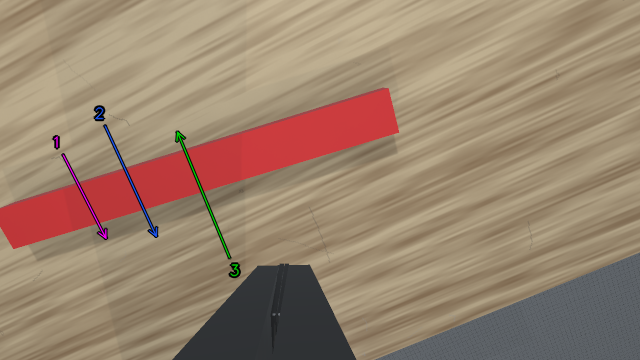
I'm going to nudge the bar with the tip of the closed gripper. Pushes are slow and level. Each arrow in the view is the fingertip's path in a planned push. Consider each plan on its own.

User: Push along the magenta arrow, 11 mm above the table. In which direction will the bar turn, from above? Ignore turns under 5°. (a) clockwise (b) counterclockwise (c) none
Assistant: b

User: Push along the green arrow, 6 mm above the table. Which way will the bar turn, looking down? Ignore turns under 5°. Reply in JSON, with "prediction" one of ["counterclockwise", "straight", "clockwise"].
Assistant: {"prediction": "clockwise"}
